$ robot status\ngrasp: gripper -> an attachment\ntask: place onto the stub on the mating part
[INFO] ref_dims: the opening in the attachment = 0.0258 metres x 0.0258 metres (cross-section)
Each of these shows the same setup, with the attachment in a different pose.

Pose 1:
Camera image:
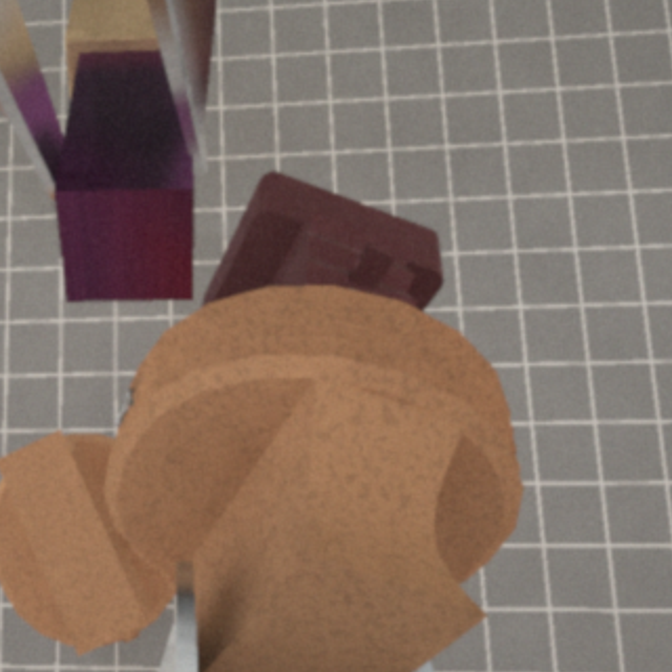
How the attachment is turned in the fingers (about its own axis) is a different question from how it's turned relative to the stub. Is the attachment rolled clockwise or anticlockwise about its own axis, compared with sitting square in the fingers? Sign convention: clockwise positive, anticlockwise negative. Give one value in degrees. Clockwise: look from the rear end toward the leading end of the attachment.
19
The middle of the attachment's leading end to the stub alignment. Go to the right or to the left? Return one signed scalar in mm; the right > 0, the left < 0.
-34.0

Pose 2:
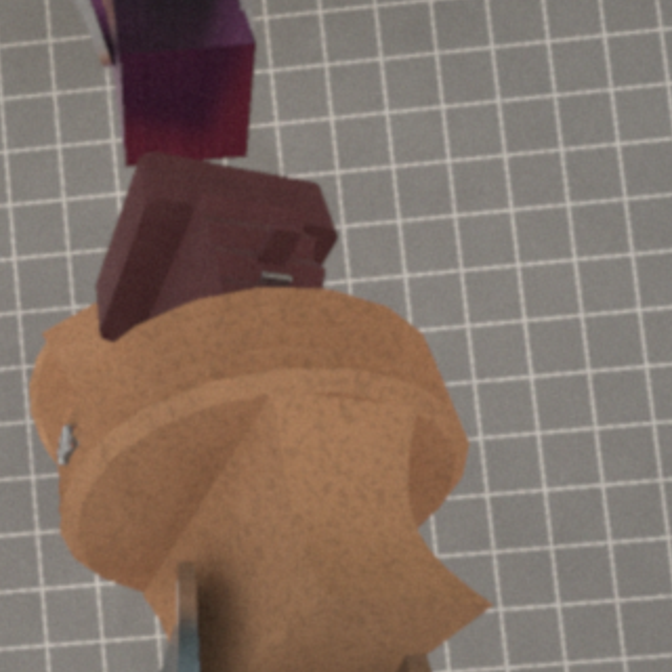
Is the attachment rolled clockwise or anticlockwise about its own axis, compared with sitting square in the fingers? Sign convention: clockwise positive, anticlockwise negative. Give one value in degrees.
18
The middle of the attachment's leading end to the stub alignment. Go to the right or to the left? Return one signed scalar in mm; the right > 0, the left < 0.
2.2

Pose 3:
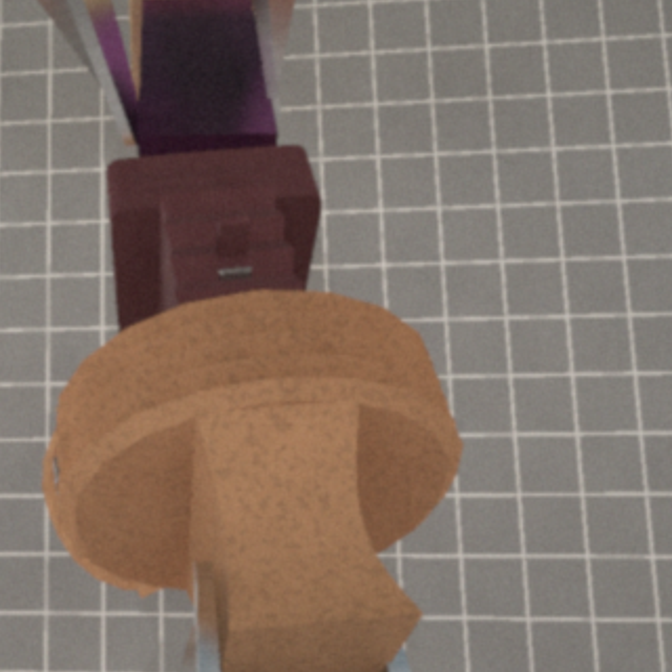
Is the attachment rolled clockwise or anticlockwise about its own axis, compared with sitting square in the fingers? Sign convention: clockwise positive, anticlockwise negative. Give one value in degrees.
0
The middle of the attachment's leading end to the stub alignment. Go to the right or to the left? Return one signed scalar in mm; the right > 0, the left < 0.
0.9

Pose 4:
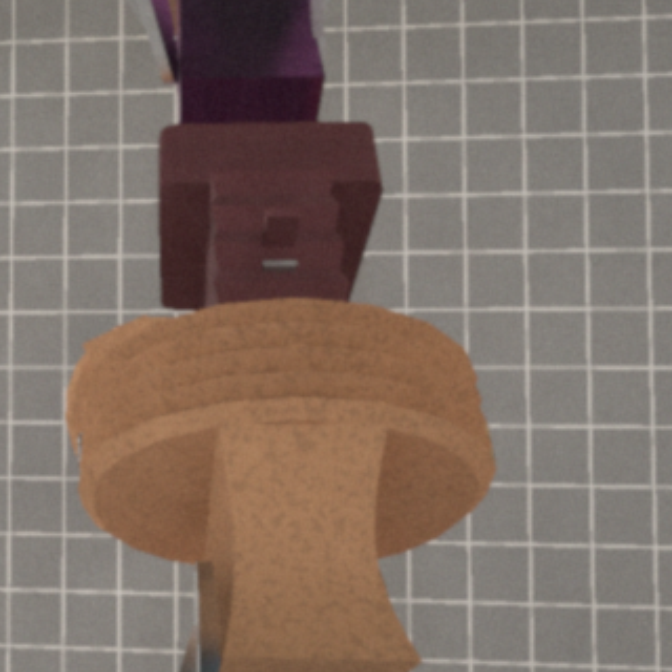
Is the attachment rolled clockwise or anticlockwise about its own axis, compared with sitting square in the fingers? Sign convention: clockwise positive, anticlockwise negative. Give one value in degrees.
0
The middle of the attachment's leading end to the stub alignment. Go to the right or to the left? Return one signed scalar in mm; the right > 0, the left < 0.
-0.8

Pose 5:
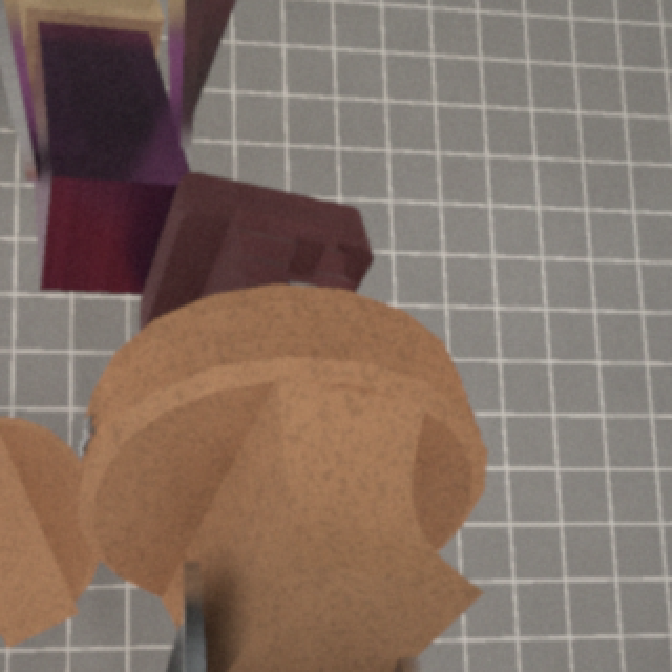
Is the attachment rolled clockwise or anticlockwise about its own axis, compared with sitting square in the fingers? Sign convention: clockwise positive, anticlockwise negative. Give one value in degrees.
16
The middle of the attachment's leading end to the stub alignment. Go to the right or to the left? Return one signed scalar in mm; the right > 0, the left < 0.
-22.1

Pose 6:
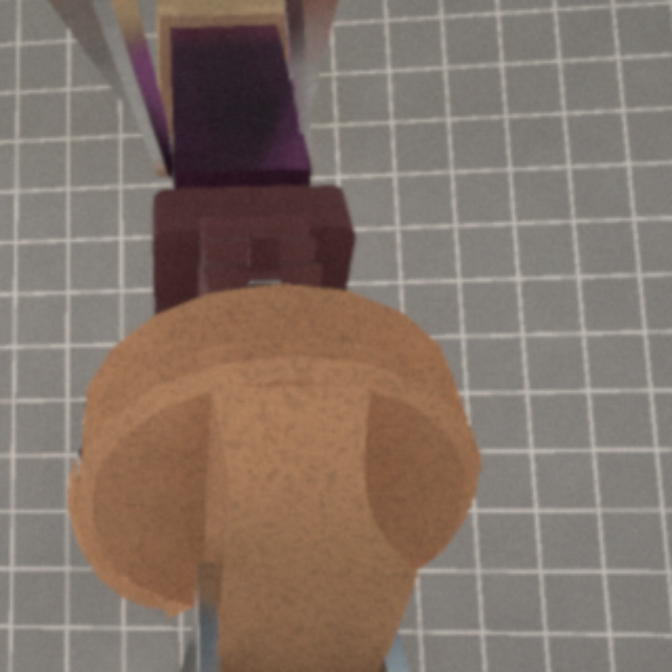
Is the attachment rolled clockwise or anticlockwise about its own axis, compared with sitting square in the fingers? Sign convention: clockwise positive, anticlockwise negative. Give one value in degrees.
0
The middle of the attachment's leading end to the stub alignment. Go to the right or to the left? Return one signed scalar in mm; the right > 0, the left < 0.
0.0

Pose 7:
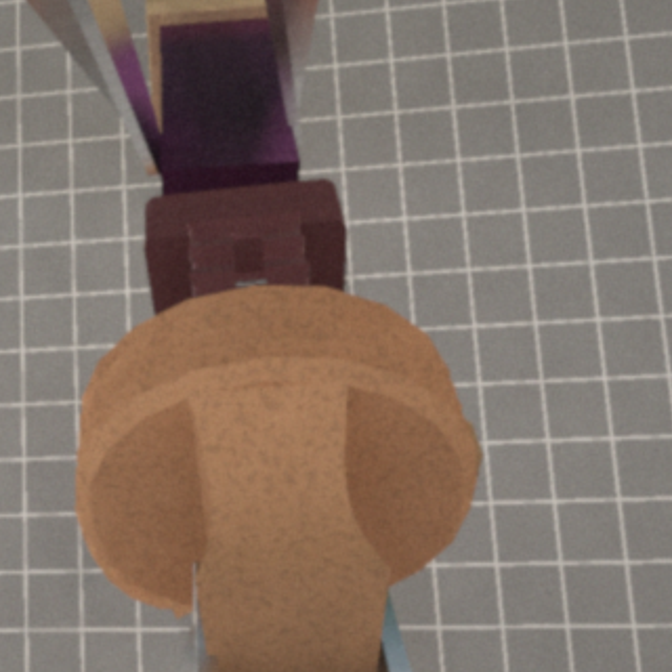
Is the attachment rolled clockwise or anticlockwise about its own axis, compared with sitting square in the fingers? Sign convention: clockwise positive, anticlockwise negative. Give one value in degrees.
-6
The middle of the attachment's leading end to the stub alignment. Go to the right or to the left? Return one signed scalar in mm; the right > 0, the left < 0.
-1.6

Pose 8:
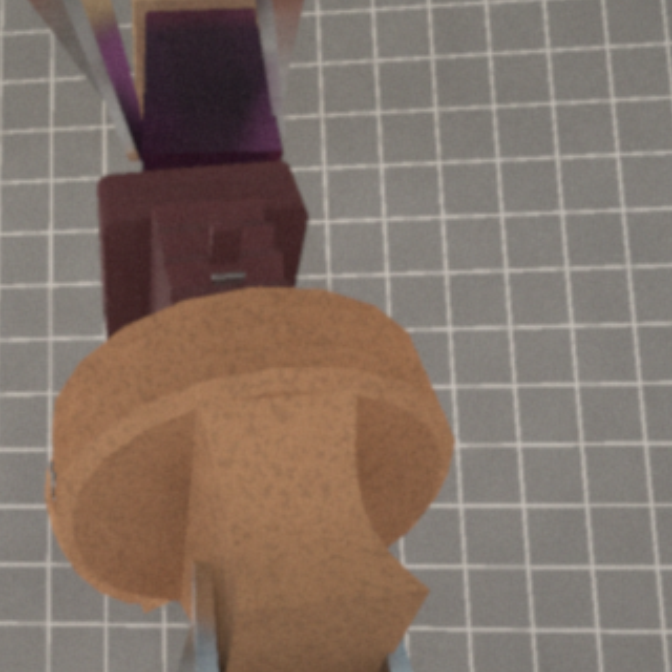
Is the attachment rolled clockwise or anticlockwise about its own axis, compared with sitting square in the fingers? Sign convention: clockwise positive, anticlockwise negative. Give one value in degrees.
2
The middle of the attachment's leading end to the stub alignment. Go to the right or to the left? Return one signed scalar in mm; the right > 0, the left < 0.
4.0
